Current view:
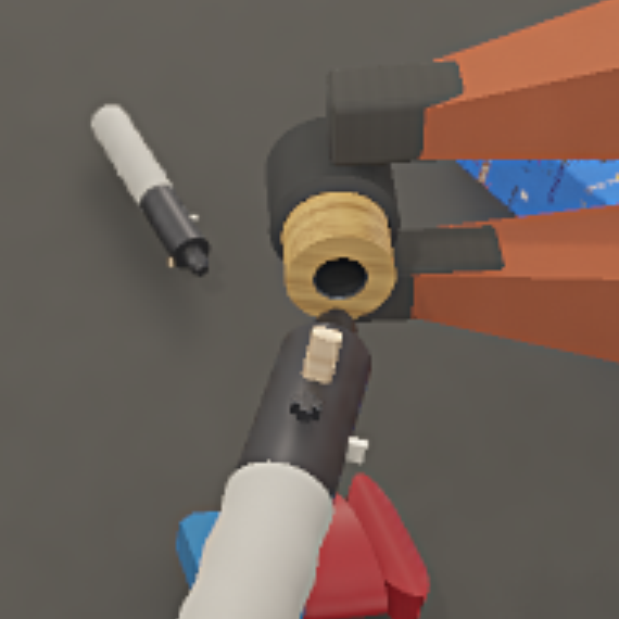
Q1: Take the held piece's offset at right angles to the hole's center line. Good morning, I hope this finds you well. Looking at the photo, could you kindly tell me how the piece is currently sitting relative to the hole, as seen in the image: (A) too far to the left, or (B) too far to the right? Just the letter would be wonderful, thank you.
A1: A
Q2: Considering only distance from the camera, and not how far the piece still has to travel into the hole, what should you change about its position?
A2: Move it closer to the camera
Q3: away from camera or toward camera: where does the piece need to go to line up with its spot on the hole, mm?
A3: toward camera, 2.8 mm
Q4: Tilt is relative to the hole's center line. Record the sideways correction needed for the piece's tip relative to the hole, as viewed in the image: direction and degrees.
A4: Left, 14°
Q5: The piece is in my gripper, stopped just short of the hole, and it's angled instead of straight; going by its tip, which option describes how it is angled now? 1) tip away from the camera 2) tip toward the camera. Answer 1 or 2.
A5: 1
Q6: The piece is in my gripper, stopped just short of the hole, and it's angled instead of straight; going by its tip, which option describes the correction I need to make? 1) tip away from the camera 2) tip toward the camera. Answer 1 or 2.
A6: 2
